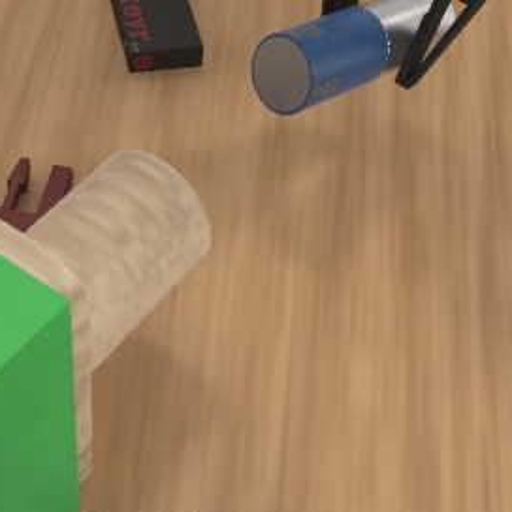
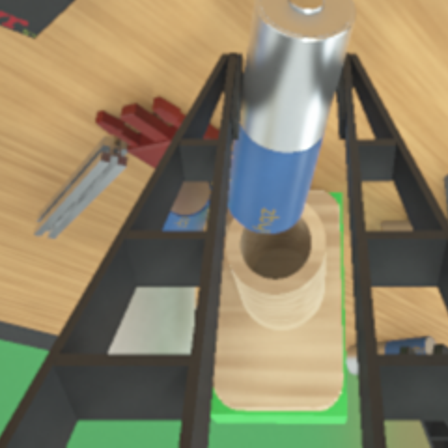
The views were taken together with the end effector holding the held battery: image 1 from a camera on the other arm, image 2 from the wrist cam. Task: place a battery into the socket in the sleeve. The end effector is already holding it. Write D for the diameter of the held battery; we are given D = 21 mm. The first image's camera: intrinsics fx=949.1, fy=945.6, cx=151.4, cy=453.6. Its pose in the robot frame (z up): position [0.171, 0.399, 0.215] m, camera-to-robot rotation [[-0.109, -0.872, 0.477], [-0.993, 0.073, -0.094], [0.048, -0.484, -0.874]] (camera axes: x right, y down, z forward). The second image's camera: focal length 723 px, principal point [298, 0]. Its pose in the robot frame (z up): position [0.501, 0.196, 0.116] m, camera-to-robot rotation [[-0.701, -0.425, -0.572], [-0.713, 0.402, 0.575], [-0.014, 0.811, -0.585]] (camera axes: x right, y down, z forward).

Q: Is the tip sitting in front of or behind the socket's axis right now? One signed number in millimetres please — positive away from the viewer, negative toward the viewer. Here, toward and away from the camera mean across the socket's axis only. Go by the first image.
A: -4.9
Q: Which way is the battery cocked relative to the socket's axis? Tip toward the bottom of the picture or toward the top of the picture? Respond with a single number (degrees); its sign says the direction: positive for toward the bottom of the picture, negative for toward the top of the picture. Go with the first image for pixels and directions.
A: -14.6
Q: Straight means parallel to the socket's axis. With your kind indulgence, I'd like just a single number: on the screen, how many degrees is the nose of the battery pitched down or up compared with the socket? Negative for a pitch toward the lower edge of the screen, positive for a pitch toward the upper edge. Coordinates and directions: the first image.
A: +14.6°
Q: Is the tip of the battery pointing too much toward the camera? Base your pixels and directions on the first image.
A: Yes
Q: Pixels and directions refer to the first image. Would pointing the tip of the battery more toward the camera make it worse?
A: Yes
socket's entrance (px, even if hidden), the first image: [155, 209]
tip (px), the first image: [281, 75]
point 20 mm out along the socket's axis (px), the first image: [202, 163]
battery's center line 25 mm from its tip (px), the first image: [336, 54]
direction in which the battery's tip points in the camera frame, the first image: [-0.70, 0.46, -0.55]
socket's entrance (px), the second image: [276, 242]
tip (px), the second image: [265, 198]
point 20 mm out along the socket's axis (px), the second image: [272, 222]
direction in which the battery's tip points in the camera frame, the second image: [-0.15, 0.75, 0.65]
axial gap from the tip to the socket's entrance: 54.7 mm
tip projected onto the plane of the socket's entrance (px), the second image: [275, 259]
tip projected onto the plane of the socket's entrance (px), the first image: [157, 193]
